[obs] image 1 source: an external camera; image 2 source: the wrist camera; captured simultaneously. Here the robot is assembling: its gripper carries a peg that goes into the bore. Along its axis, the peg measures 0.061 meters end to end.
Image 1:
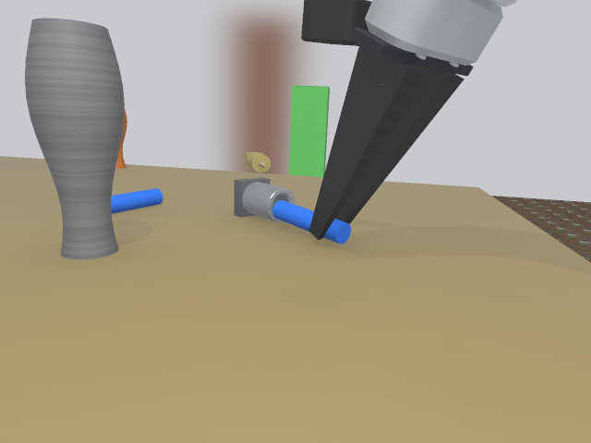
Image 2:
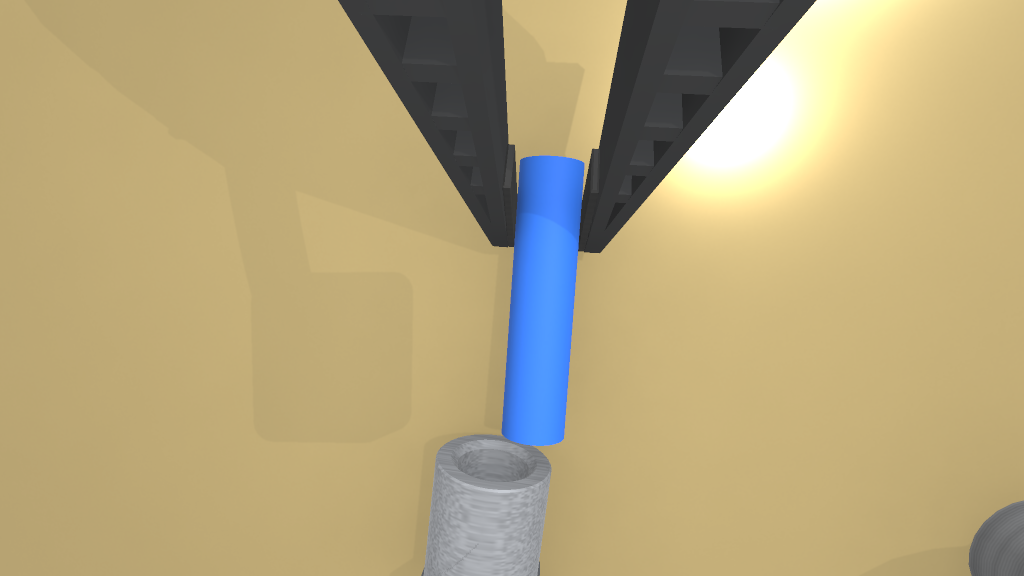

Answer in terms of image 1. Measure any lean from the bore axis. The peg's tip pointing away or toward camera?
toward
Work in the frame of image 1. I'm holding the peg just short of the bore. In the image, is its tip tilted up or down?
Up
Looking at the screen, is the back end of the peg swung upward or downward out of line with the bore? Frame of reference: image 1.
downward
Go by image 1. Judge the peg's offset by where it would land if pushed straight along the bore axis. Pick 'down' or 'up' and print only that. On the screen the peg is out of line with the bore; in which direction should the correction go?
up
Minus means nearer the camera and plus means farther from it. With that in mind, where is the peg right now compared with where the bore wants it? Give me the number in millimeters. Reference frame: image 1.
-7.3 mm
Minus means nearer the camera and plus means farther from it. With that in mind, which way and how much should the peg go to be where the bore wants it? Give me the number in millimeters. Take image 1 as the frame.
+7.3 mm
